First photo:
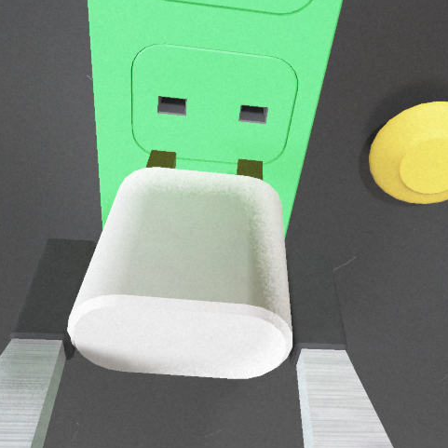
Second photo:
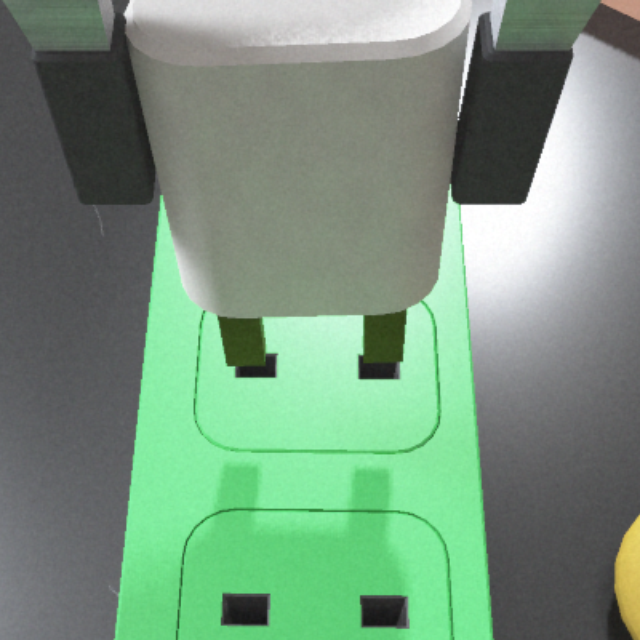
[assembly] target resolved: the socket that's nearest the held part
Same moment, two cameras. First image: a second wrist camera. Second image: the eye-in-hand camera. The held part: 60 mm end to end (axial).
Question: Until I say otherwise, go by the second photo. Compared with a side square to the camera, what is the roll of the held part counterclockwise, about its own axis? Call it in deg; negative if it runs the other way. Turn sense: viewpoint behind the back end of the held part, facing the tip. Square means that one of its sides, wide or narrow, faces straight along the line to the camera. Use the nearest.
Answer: -2

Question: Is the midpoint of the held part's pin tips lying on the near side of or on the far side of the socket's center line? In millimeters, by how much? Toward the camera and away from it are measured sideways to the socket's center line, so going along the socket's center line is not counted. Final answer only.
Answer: Near side, 6.9 mm

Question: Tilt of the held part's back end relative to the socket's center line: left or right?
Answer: Left

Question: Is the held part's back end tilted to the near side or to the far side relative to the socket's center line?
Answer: Far side

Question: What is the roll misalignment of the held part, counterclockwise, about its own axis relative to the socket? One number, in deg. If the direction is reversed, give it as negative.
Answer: 1
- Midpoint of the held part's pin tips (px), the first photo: (207, 161)
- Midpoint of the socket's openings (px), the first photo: (213, 110)
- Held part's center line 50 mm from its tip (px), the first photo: (187, 301)
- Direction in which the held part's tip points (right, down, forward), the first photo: [-0.02, -0.56, 0.83]
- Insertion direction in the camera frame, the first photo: [-0.05, -0.64, 0.76]
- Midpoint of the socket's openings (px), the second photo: (317, 366)
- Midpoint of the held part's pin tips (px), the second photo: (314, 356)
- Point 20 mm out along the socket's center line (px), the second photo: (319, 299)
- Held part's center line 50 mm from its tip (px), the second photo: (300, 81)
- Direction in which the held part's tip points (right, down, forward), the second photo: [0.04, 0.51, 0.86]
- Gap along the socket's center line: 14.0 mm
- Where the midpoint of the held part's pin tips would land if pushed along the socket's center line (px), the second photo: (313, 399)
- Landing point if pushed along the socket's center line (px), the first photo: (208, 131)

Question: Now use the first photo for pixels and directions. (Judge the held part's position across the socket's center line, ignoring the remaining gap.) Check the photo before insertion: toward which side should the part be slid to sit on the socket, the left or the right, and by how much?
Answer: The right, 0.9 mm

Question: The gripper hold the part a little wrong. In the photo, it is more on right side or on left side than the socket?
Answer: Left side

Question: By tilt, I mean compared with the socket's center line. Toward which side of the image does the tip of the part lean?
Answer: Right

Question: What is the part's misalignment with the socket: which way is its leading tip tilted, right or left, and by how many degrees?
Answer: Right, 2 degrees
